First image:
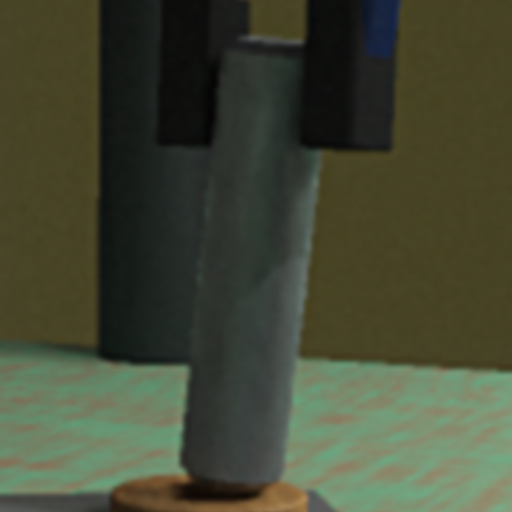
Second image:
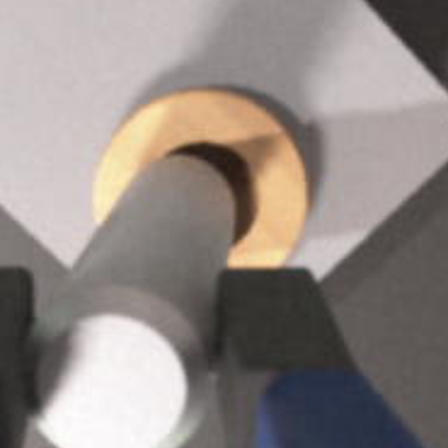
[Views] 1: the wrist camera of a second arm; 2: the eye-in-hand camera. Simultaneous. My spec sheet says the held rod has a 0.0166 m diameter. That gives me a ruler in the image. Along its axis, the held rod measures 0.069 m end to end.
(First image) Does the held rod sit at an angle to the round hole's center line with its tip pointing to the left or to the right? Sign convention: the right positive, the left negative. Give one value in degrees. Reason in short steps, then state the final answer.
Tip at (229, 480)
50 mm back along its center line: (264, 167)
If it were straight, that would be at (233, 163)
The difference has a component of 31.0 px to the right
At about 6.5 px/mm, that's 31.0 / 6.5 = 4.8 mm
Its tail end leans asin(4.8 / 50) = 6° that way, so its tip points to the left
Answer: -6
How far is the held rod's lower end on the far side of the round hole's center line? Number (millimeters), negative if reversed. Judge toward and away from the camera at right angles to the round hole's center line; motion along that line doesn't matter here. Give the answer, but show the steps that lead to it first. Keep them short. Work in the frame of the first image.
The first image: tip at (229, 480), round hole at (208, 491)
The second image: tip at (178, 210), round hole at (201, 200)
Let g be the gap along the axis, d the offset away from the first image's camera, and s the offset to the right in the first image
s ≈ 3.4 mm
In the first image it looks 1.8 mm out along the axis: 0.98 g + 0.2 d = 1.8
In the second image it looks 0.5 mm out along the axis: 0.21 g + 0.92 d + 0.33 s = 0.5
Solving: g = 2.1 mm, d = -1.1 mm
Answer: -1.1
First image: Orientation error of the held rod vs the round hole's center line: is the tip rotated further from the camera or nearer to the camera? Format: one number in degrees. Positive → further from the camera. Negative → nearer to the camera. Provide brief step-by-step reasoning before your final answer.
If it were straight, the held rod would be seen about 79° from end-on
It's seen about 75° from end-on
Its tail end leans 79 - 75 = 4° nearer to the camera, so its tip points further from the camera
Answer: 4
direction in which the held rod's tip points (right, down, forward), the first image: [-0.09, 0.98, 0.16]
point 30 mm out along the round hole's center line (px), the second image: (215, 252)
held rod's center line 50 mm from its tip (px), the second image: (137, 316)
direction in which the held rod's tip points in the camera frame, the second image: [0.12, -0.34, 0.93]
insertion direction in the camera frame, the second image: [0.00, -0.34, 0.94]
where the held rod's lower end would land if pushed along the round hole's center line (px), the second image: (177, 207)
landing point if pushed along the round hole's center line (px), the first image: (229, 493)
